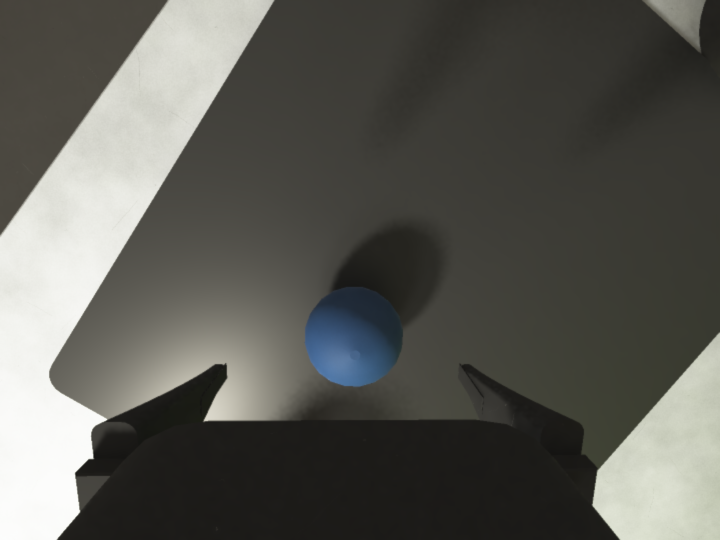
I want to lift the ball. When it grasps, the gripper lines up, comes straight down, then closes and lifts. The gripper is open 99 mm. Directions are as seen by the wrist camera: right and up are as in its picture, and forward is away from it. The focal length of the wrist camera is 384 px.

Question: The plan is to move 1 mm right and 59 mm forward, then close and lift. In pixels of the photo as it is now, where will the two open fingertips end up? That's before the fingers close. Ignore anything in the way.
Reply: (264, 344) and (435, 345)

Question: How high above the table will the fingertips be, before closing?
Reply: 51 mm

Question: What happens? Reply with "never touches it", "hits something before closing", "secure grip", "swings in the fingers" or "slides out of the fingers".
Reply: slides out of the fingers
